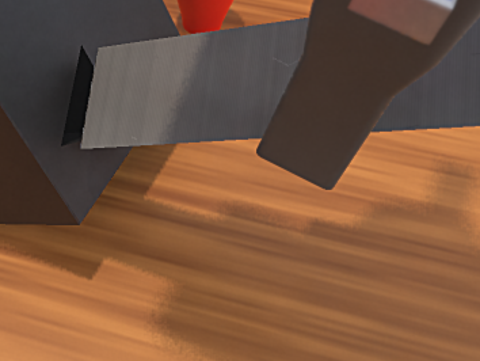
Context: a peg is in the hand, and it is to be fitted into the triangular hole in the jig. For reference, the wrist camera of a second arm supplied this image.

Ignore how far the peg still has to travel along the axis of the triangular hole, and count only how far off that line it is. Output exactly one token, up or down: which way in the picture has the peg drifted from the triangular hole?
down
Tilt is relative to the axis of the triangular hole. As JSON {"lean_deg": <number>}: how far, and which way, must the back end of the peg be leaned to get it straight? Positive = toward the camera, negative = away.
{"lean_deg": 7}
